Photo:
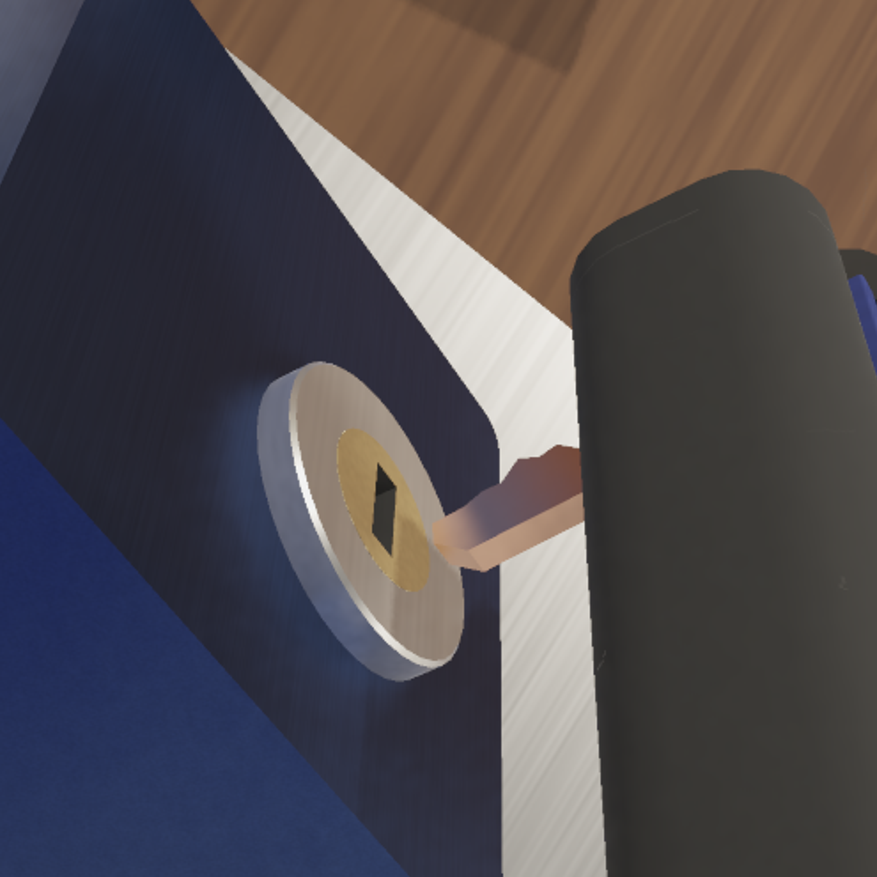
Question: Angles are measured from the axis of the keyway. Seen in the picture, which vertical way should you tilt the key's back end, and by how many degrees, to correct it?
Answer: Down, 3°
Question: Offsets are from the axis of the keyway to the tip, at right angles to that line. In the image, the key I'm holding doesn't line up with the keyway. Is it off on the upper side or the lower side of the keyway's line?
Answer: lower
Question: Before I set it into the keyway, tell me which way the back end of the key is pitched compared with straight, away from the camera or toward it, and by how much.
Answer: Away from the camera by 4°
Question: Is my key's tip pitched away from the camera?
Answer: No.
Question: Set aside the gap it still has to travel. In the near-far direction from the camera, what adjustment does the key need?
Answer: Move it farther from the camera.
